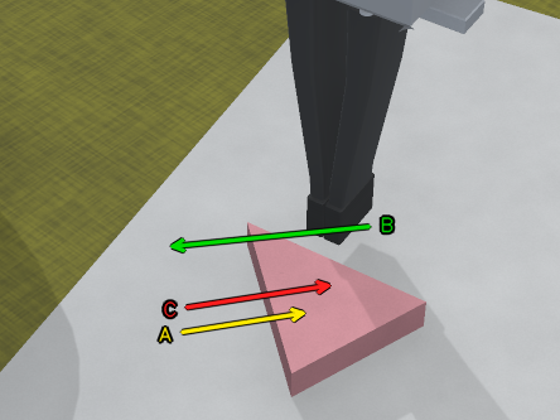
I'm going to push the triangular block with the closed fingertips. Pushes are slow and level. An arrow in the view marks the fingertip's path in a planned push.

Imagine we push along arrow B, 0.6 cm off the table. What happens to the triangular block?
It slides, and turns counterclockwise by about 25° (seen from above).

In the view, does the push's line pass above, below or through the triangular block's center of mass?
Above it

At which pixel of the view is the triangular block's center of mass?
(320, 308)

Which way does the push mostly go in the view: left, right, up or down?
left

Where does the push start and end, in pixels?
From (368, 226) to (173, 246)
